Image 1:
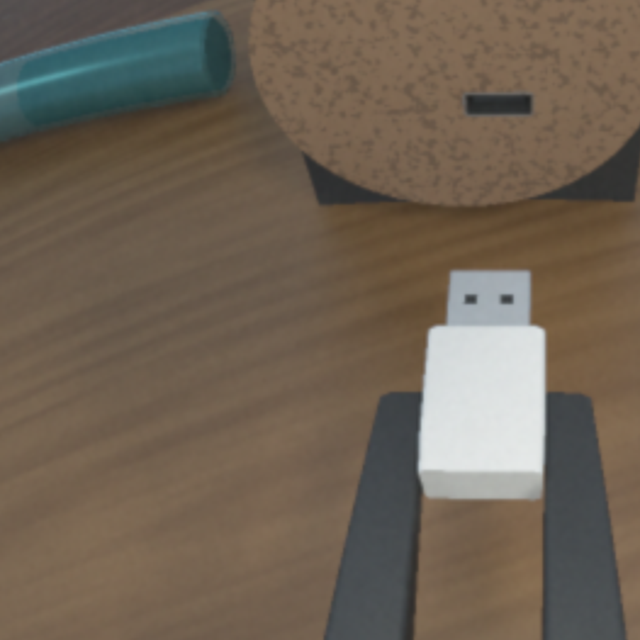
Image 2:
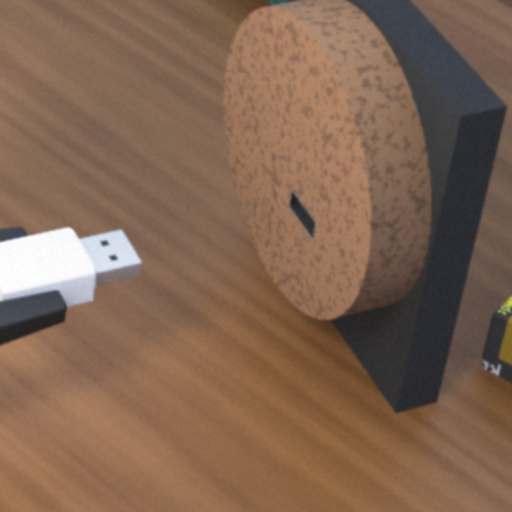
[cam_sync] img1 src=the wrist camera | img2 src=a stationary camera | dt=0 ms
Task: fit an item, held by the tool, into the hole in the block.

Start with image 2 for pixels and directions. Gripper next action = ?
It's lined up and straight, so slide it straight in.
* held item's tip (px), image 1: (490, 279)
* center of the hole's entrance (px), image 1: (498, 104)
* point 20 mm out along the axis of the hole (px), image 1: (495, 173)
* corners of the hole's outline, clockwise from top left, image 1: (465, 94), (531, 94), (531, 113), (466, 114)
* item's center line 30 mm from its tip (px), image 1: (483, 455)
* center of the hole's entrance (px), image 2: (302, 214)
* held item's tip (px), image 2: (131, 252)
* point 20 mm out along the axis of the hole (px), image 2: (226, 231)
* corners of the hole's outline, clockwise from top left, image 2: (292, 190), (315, 222), (313, 238), (289, 206)
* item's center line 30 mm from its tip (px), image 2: (8, 280)
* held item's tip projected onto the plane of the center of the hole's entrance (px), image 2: (302, 213)
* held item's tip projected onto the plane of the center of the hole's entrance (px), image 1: (498, 103)
